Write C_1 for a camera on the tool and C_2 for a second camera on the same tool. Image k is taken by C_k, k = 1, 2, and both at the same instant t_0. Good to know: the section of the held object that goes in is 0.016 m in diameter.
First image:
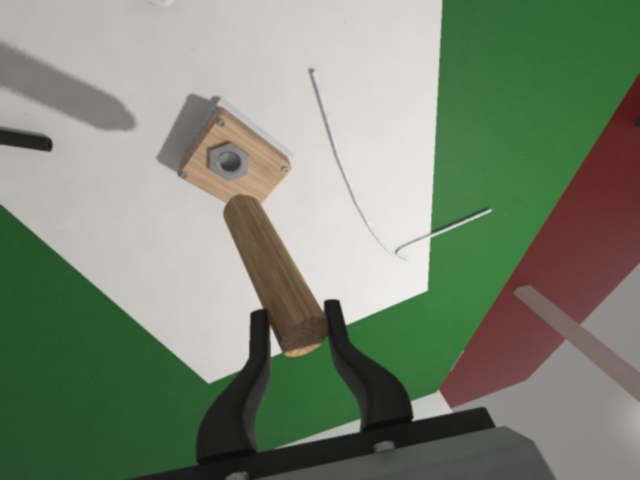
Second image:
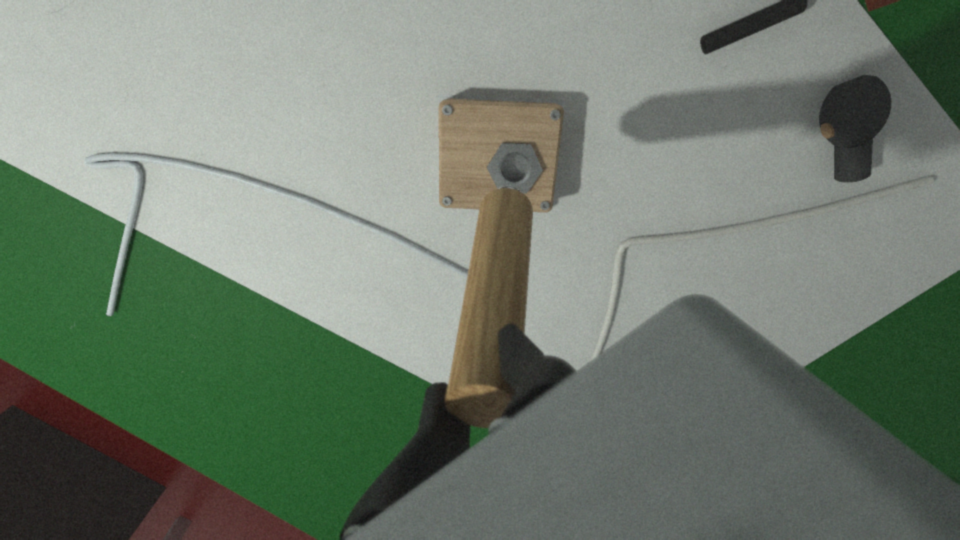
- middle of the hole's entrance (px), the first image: (229, 163)
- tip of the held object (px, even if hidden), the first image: (239, 204)
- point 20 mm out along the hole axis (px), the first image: (229, 174)
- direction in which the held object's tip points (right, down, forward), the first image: [-0.44, -0.49, 0.76]
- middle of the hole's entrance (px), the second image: (514, 169)
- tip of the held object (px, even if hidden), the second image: (507, 199)
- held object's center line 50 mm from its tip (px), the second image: (499, 261)
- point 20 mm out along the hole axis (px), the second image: (516, 176)
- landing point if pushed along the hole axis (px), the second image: (504, 172)
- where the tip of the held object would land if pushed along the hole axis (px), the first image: (237, 164)

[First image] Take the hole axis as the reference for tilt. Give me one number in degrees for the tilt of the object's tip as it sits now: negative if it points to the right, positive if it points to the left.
+11°

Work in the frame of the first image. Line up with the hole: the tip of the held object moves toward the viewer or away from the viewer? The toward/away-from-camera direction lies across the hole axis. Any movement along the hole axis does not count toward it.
toward

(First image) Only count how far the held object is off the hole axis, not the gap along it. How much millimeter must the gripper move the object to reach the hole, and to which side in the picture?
6 mm to the left

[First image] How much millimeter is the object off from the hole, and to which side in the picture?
6 mm to the right

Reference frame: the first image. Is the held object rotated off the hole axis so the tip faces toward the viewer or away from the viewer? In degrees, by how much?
away, 8 deg

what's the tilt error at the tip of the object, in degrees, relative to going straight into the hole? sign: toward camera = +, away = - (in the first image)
-8°

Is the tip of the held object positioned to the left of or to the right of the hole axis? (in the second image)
left

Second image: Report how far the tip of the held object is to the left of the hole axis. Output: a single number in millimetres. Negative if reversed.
6
